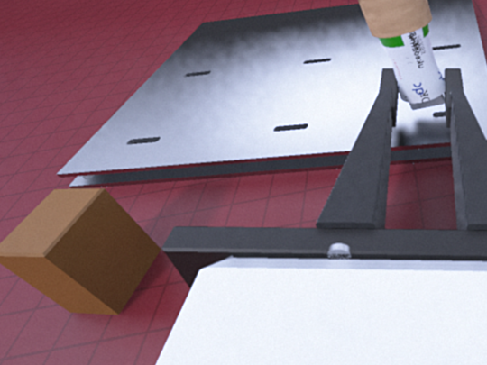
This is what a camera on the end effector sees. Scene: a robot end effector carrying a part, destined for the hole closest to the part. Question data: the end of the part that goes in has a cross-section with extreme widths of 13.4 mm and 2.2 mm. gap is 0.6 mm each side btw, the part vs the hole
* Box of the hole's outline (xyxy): [432, 108, 470, 117]
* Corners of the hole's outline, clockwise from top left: (432, 112), (470, 108), (470, 114), (432, 117)
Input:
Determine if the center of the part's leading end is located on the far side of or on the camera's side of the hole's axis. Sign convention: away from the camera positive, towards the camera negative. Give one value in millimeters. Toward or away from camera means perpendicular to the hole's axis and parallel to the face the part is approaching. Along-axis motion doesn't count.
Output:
+1.6
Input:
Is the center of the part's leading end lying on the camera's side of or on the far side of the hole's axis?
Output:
Far side
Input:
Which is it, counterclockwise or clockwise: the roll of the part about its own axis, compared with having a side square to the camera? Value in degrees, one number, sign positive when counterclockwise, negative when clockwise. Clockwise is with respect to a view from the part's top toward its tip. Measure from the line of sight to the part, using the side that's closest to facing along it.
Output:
-11.0
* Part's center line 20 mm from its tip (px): (414, 63)
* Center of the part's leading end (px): (428, 105)
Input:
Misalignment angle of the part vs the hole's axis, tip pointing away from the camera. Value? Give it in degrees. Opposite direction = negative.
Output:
-0.2
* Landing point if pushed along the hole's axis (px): (429, 113)
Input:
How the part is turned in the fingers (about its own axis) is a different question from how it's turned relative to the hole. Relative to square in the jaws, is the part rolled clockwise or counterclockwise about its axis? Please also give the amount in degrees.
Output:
0.0 degrees
